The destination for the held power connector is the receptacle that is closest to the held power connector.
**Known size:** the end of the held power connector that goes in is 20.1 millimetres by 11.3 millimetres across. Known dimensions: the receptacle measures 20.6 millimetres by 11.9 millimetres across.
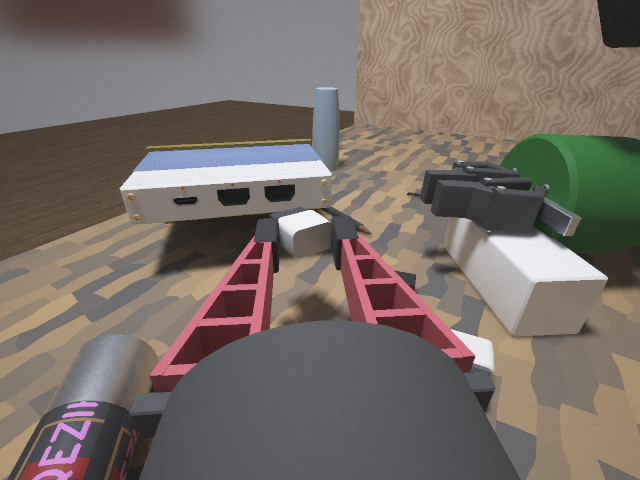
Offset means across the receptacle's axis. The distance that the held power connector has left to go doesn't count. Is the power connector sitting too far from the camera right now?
No

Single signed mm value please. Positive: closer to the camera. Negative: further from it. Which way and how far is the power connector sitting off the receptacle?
1

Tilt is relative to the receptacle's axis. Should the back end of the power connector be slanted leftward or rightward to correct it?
It should be slanted leftward.

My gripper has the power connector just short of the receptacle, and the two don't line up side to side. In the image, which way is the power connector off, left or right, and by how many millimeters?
Left, 1 mm

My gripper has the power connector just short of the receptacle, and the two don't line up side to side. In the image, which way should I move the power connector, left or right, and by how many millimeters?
Right, 1 mm

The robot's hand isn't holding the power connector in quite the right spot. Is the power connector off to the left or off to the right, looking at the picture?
It's off to the left.
